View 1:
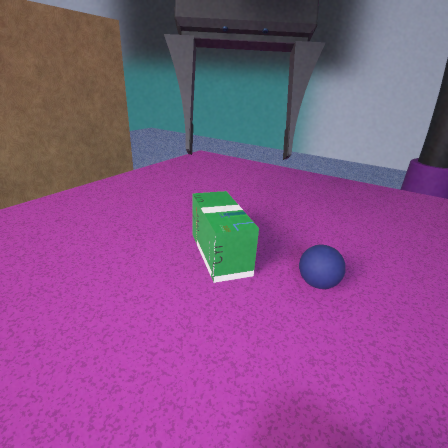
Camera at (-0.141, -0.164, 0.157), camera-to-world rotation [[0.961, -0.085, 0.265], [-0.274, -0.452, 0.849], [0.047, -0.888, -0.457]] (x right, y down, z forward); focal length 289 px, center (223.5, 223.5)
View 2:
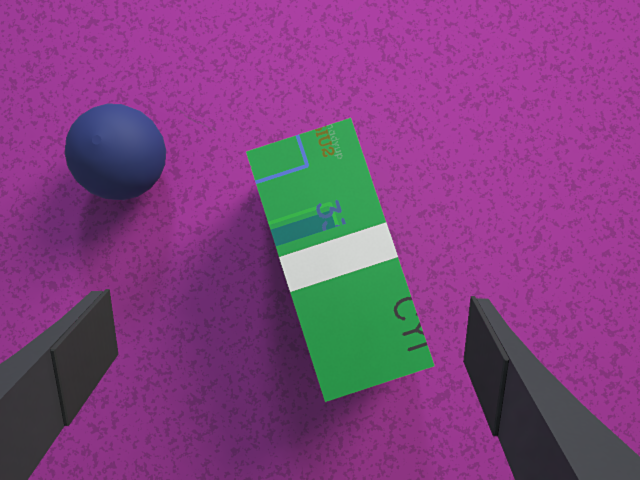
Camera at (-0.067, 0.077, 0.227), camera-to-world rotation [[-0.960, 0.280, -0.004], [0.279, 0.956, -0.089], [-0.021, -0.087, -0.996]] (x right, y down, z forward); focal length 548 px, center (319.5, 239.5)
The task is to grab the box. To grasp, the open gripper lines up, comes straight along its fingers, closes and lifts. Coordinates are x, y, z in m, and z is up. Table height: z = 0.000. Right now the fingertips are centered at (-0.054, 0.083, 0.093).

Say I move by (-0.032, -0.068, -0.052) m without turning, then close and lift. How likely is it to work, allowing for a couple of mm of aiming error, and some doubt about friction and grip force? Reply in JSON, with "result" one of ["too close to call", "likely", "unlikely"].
{"result": "unlikely"}
